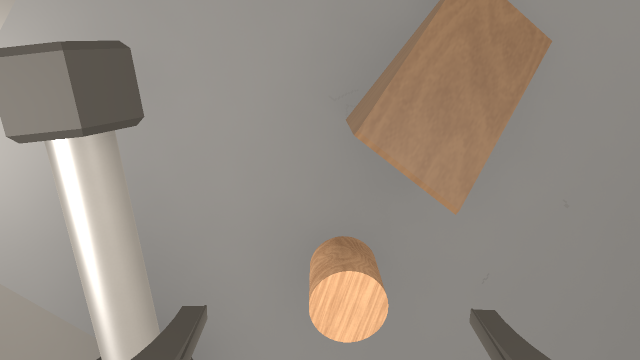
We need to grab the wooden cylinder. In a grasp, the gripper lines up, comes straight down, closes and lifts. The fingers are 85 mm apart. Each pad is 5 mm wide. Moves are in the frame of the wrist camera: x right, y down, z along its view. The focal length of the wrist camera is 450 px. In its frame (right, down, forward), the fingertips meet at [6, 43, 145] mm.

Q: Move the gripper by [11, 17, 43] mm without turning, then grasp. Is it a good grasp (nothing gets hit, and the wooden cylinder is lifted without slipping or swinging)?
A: No

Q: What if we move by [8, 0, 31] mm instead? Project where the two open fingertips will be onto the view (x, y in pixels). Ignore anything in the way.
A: [247, 289] and [464, 291]

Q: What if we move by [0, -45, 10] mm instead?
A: [214, 171] and [460, 176]

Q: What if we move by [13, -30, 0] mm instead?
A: [248, 220] and [510, 224]
